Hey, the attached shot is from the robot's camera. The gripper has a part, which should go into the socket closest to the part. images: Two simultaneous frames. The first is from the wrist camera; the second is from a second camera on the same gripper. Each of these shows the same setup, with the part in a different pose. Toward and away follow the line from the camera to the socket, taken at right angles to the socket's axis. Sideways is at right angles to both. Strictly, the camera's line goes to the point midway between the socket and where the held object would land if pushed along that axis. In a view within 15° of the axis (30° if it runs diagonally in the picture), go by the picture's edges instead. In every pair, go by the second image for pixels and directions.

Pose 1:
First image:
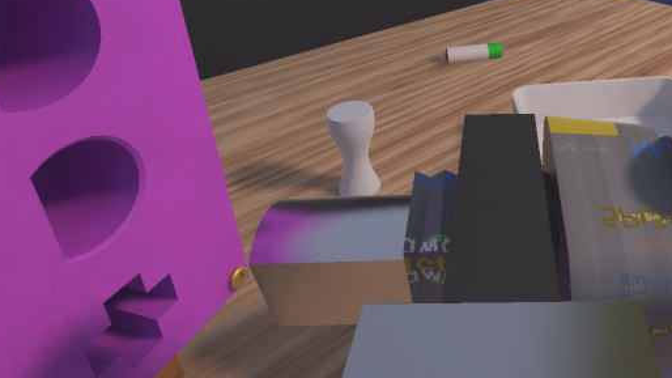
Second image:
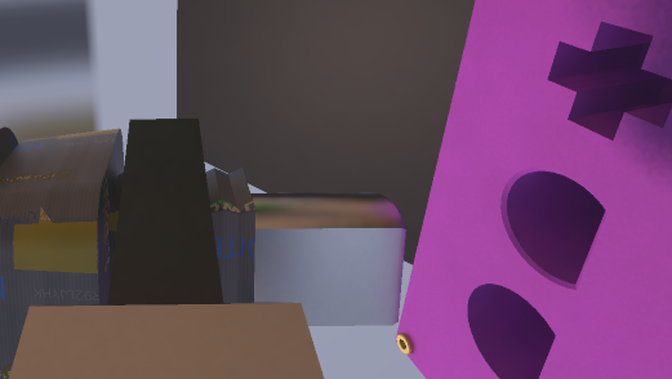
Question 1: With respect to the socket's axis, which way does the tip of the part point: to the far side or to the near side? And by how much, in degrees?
near side, 12°
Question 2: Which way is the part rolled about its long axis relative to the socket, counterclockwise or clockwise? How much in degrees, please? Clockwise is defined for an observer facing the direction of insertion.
counterclockwise, 12°
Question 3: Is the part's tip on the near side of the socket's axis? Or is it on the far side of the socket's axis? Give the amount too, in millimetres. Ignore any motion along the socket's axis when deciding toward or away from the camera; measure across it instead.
near side, 4.3 mm
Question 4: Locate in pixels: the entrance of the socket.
x=554, y=227

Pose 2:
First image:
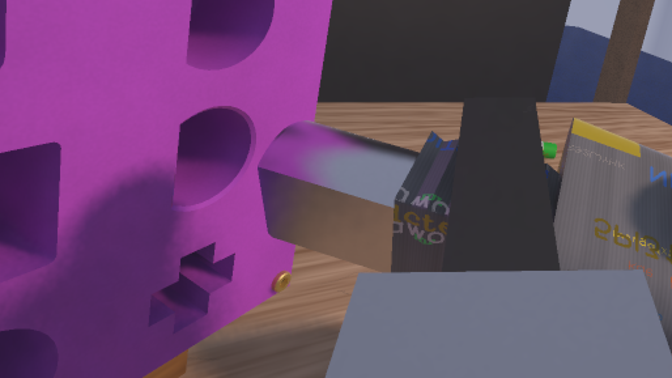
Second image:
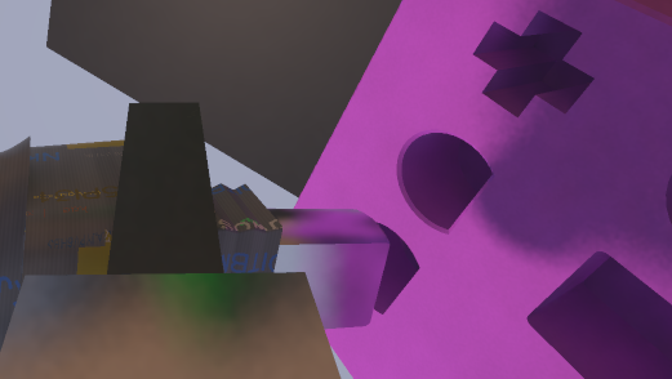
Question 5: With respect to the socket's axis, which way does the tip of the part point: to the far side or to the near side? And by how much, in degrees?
near side, 6°
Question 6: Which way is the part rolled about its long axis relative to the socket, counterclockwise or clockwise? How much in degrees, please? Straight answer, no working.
counterclockwise, 21°
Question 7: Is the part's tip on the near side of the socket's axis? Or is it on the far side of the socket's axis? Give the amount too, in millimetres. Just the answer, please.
far side, 6.3 mm
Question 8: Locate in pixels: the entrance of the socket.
x=443, y=182

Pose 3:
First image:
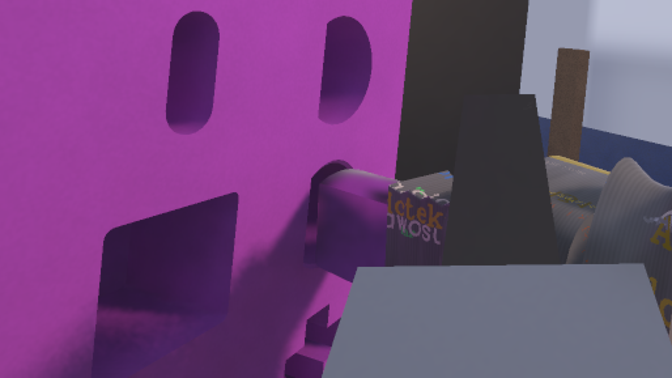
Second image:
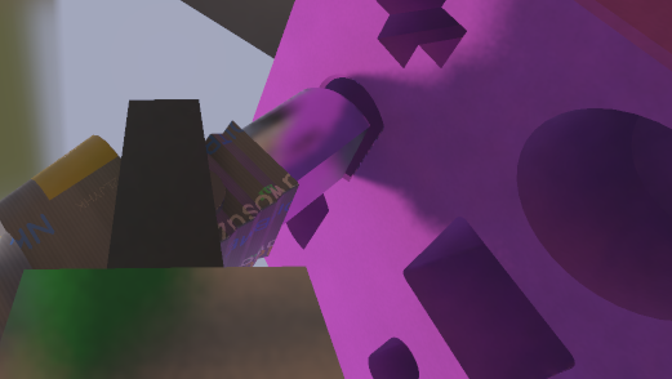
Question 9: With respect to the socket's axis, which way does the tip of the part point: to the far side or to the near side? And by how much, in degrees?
far side, 8°
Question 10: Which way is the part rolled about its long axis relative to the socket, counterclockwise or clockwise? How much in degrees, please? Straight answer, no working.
counterclockwise, 1°
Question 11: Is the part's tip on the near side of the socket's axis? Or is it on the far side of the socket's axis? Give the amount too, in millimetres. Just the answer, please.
near side, 0.3 mm
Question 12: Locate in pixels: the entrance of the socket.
x=346, y=129

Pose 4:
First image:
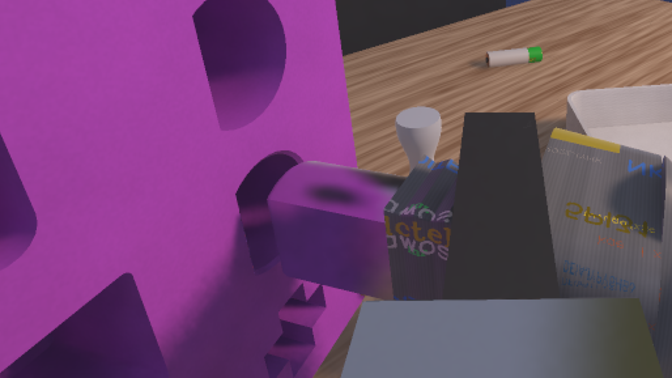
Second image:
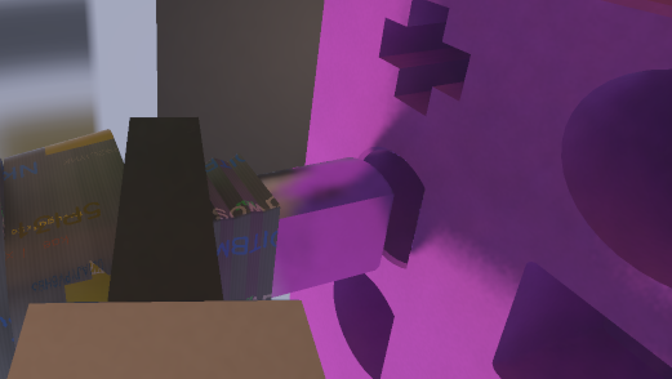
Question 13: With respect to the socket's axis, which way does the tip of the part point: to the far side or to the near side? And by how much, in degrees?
0°
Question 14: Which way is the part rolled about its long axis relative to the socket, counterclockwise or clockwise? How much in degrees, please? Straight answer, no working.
0°
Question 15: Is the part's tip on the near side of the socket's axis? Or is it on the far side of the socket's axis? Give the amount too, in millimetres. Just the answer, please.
0.0 mm
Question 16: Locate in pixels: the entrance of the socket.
x=389, y=206

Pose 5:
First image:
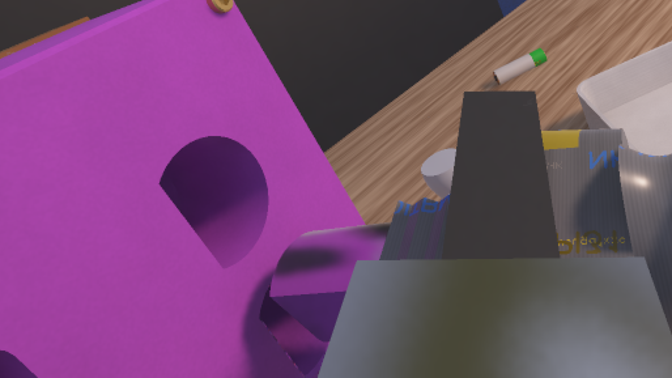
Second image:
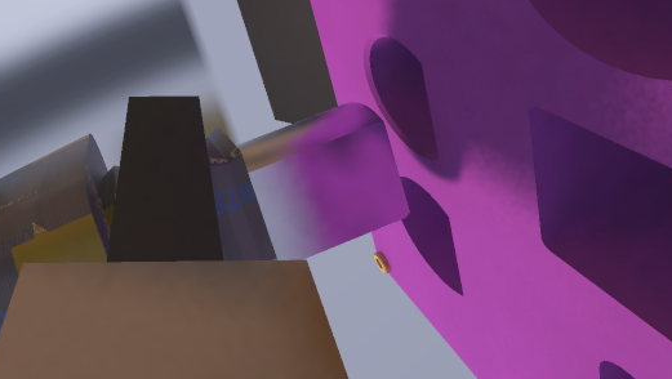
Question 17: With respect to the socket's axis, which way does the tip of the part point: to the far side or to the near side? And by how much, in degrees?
far side, 2°
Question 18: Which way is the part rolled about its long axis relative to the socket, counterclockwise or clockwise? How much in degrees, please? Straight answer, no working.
counterclockwise, 12°
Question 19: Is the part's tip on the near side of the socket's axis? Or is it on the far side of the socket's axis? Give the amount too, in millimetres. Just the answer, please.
far side, 5.0 mm
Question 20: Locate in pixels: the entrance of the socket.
x=403, y=97
